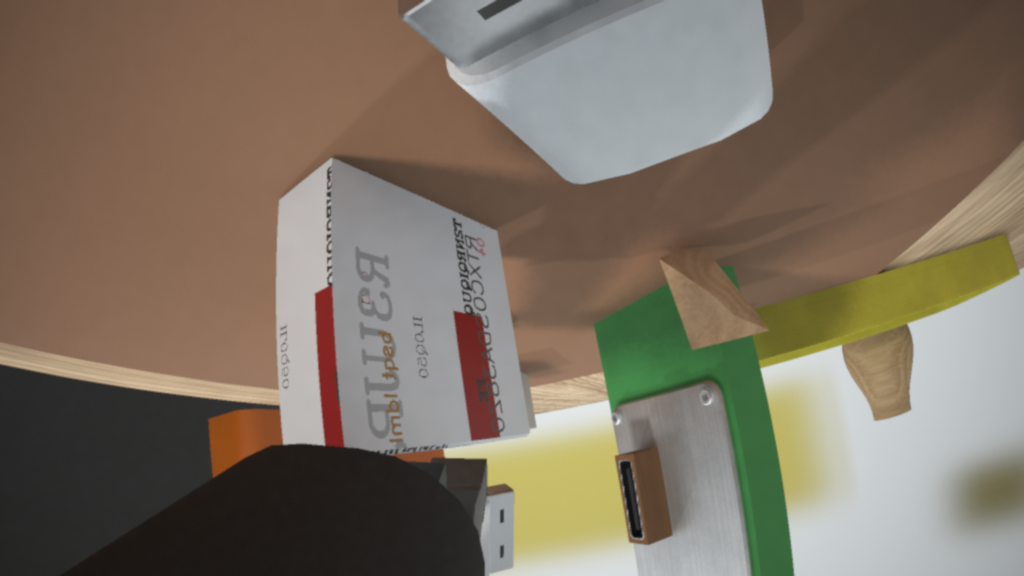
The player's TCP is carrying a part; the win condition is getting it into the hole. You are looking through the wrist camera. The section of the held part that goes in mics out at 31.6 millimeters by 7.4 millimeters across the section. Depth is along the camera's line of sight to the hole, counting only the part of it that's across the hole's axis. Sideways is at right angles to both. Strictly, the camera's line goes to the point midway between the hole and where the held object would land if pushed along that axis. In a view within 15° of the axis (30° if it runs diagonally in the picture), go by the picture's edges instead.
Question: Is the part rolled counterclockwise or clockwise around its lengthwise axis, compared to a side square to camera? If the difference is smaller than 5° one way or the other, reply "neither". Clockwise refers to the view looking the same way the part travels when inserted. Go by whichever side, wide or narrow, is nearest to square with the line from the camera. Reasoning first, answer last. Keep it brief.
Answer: Across its leading end, its midline runs from (508, 564) to (509, 485)
Square to the camera, that would run from (520, 570) to (498, 483)
So it's rolled about 31° clockwise
Answer: Clockwise

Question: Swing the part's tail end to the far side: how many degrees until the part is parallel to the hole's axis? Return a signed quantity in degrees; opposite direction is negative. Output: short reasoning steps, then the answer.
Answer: Leading end at (509, 526)
10 mm back along its center line: (482, 532)
If it were straight, that would be at (481, 532)
The difference has a component of 0.6 px to the near side
At about 0.9 px/mm, that's 0.6 / 0.9 = 0.7 mm
Its tail end leans asin(0.7 / 10) = 4° that way, so its leading end points to the far side
Answer: 4

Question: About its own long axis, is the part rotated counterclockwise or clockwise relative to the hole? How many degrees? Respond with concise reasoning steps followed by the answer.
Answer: Across its leading end, its midline runs from (508, 564) to (509, 485)
Matched to the hole, that would run from (516, 569) to (501, 482)
So it's rolled about 20° clockwise
Answer: Clockwise, 20°

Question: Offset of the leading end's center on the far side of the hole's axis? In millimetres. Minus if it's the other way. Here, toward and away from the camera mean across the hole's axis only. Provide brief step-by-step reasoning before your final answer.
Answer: Leading end at (509, 526), hole at (631, 500)
Gap along the axis ≈ 51.1 mm
Pushed straight in, it lands at (629, 495)
Its miss has a component of 0.6 px to the far side
Scale that way ≈ 1.48 px/mm
Offset = 0.6 / 1.48 = 0.4 mm
Answer: 0.4

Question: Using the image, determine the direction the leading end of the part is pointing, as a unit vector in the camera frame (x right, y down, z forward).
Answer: [0.88, 0.01, 0.47]

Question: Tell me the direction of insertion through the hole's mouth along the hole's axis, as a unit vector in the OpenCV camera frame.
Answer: [0.91, -0.02, 0.42]
